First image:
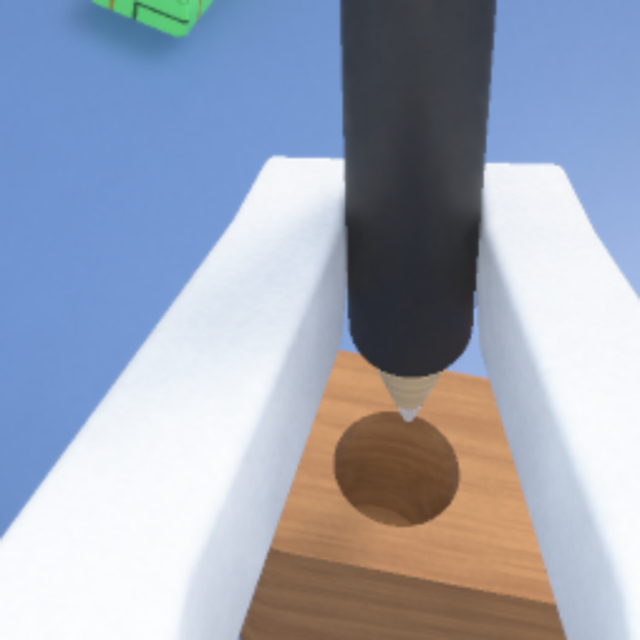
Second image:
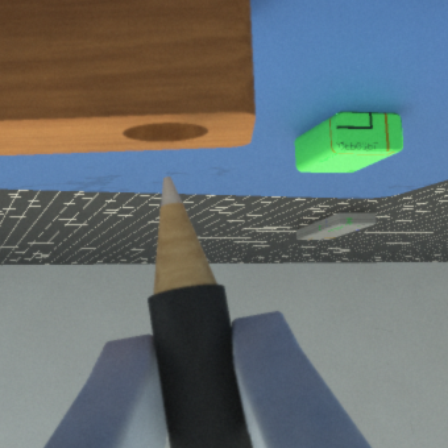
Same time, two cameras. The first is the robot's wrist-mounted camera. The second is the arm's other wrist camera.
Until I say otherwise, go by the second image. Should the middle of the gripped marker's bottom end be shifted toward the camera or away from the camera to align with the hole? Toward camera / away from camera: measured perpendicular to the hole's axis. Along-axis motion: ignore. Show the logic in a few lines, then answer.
The second image: leading end at [167, 177], hole at [165, 132]
The first image: leading end at [408, 416], hole at [396, 467]
Let g be the gap along the axis, d the offset away from the second image's camera, and s the offset to the right in the second image
s ≈ 0.1 mm
In the second image it looks 8.6 mm out along the axis: 0.98 g + 0.22 d = 8.6
In the first image it looks 6.2 mm out along the axis: 0.54 g + 0.84 d - 0.08 s = 6.2
Solving: g = 8.3 mm, d = 2.0 mm
Final answer: Toward
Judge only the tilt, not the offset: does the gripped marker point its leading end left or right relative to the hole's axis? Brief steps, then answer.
Leading end at [167, 177]
30 mm back along its center line: [192, 334]
If it were straight, that would be at [171, 338]
The difference has a component of 20.9 px right
At about 5.48 px/mm, that's 20.9 / 5.48 = 3.8 mm
Its rear end leans asin(3.8 / 30) = 7° that way, so its leading end points left
Final answer: Left
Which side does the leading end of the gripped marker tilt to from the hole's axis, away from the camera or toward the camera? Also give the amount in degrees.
6 degrees away
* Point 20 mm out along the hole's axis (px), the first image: [421, 375]
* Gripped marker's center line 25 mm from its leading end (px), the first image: [411, 309]
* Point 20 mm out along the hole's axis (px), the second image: [168, 237]
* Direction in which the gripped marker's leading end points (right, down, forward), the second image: [-0.16, -0.94, 0.30]
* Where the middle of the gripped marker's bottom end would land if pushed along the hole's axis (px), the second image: [165, 135]
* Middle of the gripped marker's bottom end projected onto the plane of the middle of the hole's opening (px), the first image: [398, 453]
